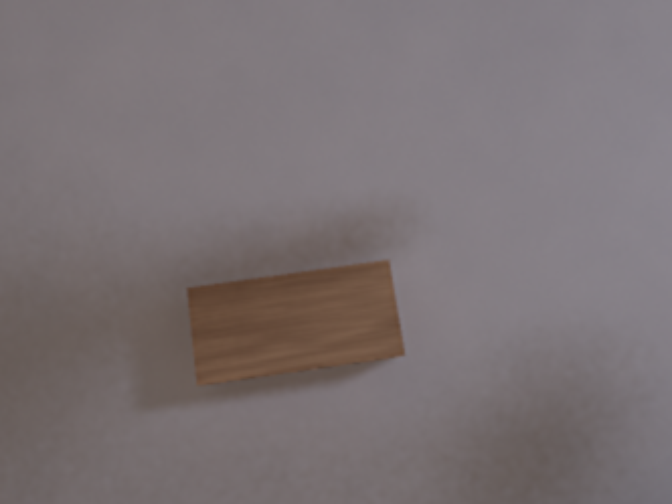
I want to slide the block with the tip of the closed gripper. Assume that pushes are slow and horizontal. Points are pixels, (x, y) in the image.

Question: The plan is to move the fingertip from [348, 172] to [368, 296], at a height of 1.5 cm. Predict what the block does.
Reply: It slides, and turns clockwise by about 20° (seen from above).
